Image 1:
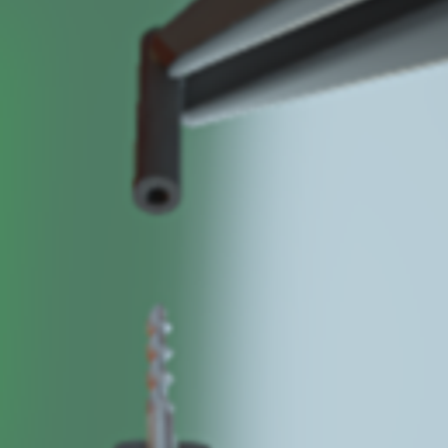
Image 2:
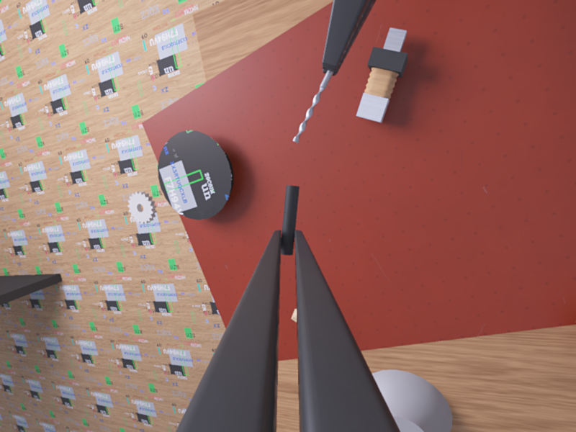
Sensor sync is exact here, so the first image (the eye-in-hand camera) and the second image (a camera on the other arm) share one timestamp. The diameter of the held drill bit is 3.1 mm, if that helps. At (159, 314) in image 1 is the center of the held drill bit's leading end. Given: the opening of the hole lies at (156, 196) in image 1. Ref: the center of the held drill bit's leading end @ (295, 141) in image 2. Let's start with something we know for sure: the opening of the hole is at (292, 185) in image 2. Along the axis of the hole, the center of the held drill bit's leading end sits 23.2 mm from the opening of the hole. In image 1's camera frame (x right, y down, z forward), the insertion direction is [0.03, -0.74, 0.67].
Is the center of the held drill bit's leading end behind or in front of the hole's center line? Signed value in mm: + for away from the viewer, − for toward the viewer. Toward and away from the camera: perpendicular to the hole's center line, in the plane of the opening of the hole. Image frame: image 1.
0.7

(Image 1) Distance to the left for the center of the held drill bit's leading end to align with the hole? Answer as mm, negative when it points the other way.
0.7

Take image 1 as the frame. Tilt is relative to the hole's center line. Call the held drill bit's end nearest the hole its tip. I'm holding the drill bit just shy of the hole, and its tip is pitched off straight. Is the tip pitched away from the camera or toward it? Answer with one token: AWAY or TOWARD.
AWAY

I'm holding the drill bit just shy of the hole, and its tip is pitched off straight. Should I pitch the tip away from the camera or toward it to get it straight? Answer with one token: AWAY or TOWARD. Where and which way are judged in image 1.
TOWARD

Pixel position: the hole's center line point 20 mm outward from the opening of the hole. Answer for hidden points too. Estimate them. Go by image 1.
(154, 293)

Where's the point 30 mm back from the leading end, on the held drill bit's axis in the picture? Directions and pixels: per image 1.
(160, 417)

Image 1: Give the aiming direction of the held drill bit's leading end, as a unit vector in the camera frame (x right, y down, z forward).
[0.01, -0.44, 0.90]

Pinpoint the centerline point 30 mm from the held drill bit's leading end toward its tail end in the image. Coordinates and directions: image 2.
(321, 89)

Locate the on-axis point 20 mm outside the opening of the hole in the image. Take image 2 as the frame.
(296, 148)

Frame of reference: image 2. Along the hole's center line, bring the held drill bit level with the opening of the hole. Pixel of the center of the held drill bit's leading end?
(291, 185)

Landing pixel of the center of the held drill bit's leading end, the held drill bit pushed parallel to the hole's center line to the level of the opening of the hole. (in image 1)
(161, 200)

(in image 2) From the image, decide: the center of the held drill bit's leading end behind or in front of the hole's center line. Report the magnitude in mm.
in front, 0.6 mm
